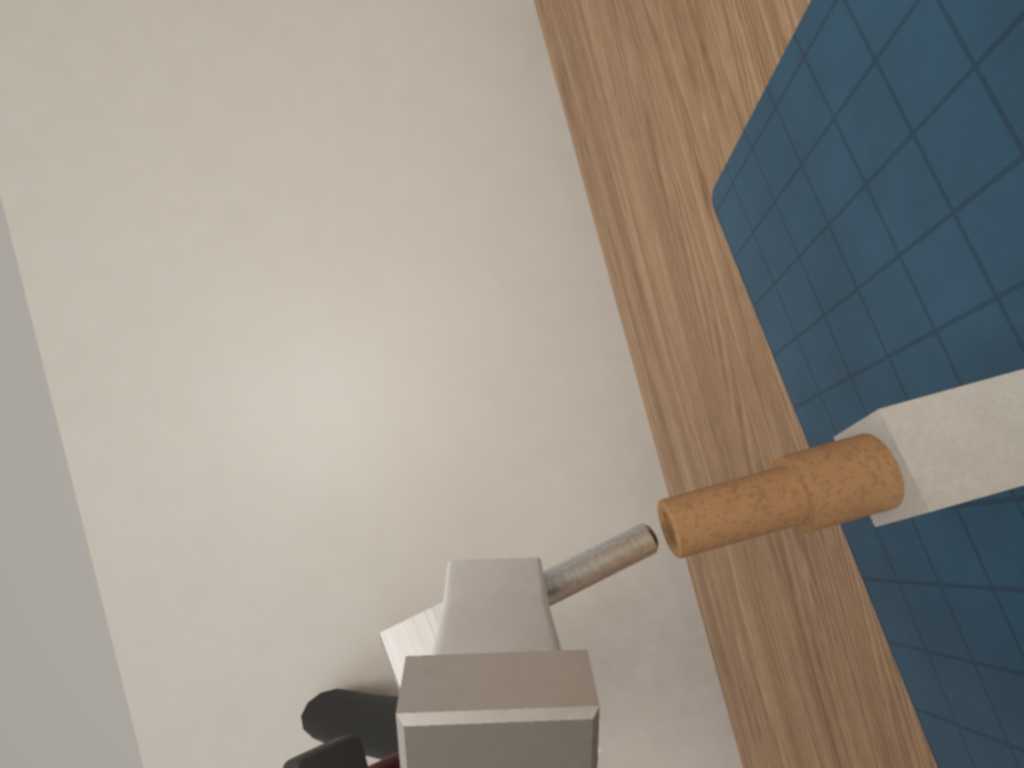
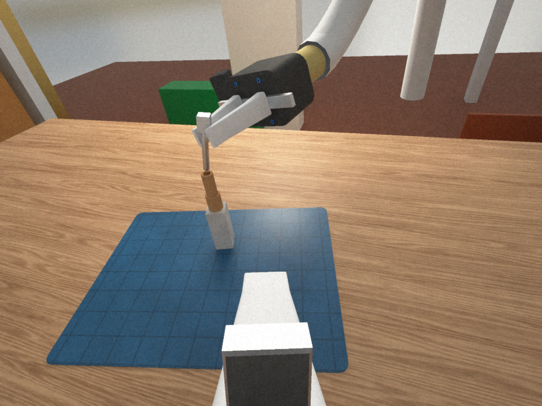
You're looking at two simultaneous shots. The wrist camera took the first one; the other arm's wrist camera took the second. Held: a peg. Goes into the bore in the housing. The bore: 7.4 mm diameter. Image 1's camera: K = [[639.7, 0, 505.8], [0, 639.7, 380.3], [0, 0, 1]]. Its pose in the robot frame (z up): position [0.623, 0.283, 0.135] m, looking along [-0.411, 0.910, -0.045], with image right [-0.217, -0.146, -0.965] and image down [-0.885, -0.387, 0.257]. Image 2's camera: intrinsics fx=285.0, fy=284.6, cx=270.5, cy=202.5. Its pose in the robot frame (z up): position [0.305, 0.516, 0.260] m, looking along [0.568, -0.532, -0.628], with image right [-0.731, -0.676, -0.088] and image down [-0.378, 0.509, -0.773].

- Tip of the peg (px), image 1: (652, 535)
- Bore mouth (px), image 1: (667, 529)
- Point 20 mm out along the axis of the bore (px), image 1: (576, 555)
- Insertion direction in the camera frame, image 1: [0.97, -0.26, 0.05]
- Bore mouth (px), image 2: (206, 173)
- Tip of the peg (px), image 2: (206, 169)
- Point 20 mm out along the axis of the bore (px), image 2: (202, 156)
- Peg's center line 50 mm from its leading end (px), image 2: (204, 122)
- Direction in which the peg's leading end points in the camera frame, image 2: [-0.09, 0.81, 0.59]
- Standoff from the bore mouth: 3.6 mm
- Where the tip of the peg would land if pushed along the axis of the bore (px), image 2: (207, 172)
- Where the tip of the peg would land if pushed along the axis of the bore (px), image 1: (669, 530)
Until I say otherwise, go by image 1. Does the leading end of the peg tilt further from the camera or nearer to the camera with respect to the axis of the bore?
Further
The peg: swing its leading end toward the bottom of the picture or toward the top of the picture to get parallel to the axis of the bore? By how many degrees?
Down, 10 degrees
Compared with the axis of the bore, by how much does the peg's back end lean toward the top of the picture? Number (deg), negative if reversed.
-10
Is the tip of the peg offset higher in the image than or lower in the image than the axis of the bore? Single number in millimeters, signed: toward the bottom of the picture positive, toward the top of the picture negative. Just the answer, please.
0.4
